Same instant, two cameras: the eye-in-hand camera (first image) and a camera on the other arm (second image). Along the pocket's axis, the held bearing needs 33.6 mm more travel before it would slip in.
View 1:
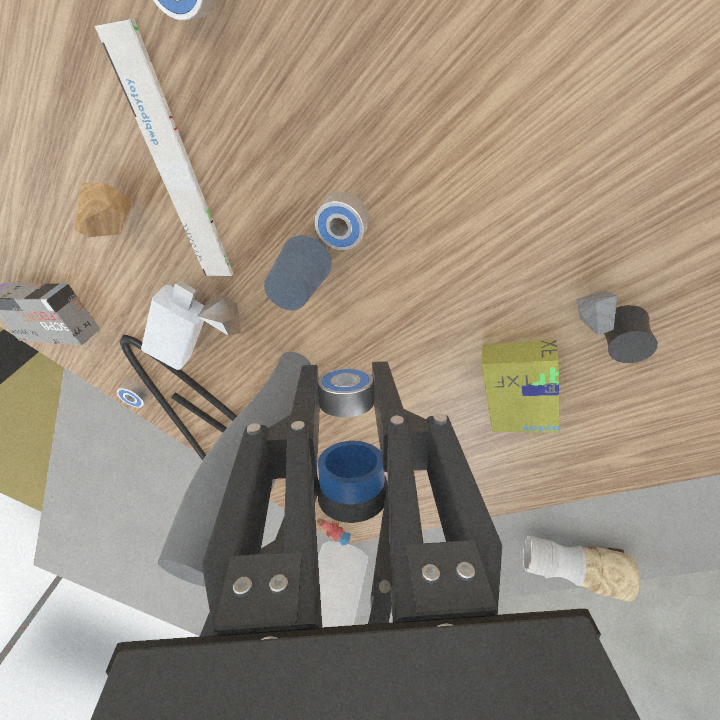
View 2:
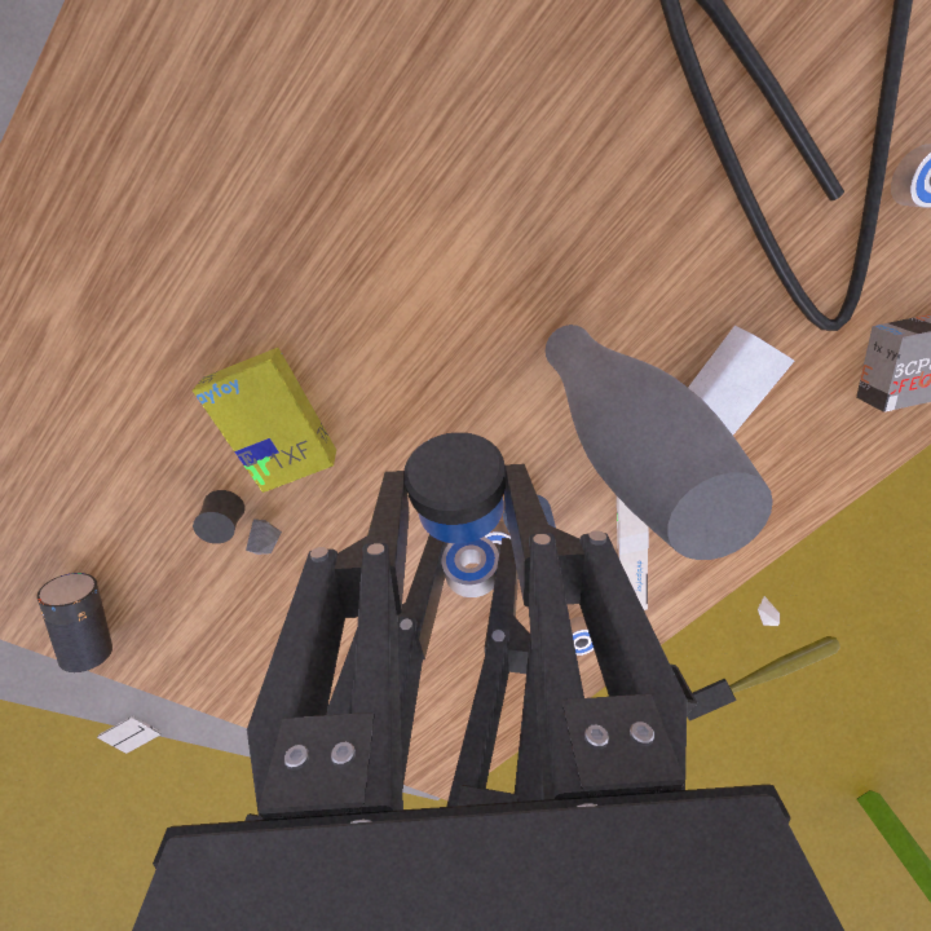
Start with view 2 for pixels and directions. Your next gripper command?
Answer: Shift the held bearing 2.4 mm away from the viewer. Then slide it straight in.
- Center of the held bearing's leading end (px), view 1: (346, 402)
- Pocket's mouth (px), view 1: (351, 460)
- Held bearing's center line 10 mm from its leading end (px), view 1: (345, 382)
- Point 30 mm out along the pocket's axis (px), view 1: (348, 406)
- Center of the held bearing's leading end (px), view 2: (470, 558)
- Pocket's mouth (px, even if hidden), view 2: (460, 507)
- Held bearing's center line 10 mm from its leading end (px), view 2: (472, 570)
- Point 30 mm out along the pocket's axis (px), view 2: (468, 549)
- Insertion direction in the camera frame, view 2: [-0.10, -0.64, -0.76]
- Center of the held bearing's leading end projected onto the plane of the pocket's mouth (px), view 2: (461, 512)
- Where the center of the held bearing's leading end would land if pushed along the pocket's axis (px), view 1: (349, 463)
